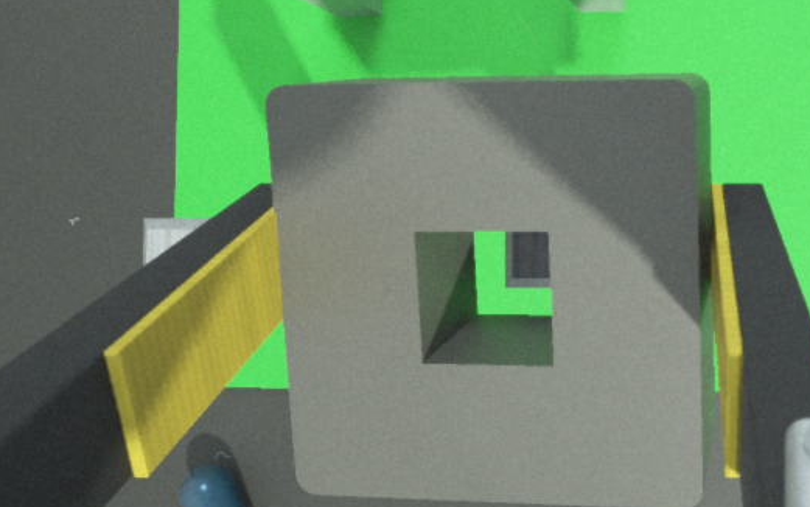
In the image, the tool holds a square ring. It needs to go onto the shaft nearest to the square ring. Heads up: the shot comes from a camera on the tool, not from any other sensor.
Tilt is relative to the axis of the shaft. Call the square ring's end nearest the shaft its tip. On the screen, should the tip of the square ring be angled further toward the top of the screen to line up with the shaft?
No

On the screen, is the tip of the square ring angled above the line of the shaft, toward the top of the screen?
Yes

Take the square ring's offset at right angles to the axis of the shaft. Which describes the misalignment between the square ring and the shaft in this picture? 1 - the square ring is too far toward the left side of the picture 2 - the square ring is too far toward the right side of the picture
2

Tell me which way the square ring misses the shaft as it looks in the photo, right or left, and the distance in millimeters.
Right, 1.7 millimeters

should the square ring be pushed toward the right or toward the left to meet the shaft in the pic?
toward the left

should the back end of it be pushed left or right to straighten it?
right

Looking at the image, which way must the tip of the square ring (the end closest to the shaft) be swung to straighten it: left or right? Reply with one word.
left
